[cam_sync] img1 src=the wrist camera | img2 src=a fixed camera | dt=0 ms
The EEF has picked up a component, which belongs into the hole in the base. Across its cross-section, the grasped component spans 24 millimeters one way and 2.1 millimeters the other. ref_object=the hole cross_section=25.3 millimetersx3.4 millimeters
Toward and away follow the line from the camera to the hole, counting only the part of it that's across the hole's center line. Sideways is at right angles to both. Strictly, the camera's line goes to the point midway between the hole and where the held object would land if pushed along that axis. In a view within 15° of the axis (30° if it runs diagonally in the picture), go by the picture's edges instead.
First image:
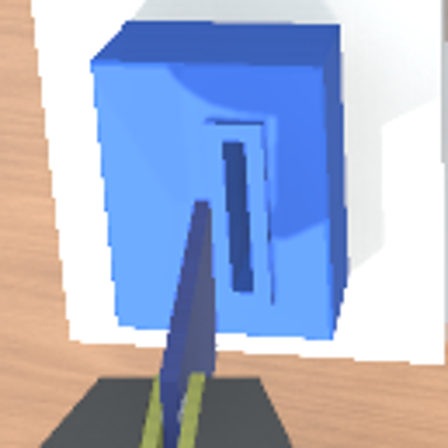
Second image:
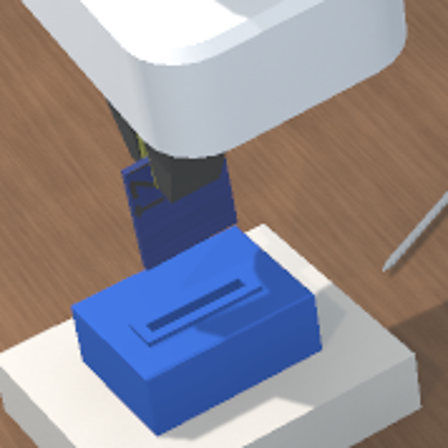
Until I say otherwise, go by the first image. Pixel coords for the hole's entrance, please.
(238, 218)
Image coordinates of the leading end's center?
(206, 274)
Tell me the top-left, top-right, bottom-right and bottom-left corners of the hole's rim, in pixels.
(221, 140), (244, 141), (254, 293), (232, 292)
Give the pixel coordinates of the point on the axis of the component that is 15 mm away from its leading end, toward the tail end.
(193, 354)
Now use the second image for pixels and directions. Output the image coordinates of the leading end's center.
(190, 244)
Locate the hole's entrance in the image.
(196, 304)
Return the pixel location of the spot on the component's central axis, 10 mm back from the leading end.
(184, 215)
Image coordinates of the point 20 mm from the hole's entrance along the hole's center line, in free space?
(184, 237)
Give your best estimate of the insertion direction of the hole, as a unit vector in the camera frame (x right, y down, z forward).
[0.06, 0.82, 0.57]
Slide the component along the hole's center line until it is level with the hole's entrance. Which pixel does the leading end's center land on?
(200, 301)
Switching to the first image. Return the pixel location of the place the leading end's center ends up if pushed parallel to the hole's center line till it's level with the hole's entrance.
(235, 210)
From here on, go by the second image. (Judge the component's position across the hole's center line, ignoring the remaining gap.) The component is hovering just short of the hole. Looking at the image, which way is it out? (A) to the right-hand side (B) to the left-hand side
A
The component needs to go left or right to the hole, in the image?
Left
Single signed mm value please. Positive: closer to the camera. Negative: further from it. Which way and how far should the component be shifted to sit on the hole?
1
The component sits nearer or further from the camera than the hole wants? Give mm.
Further, 1 mm.
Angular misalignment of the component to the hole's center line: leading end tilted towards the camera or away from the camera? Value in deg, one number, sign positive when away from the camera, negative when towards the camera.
10
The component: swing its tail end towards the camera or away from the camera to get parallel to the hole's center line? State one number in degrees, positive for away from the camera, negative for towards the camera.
10
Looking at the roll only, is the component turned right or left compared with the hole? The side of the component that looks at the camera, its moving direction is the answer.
left
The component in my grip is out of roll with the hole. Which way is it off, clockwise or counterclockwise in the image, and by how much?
Clockwise, by 2°.
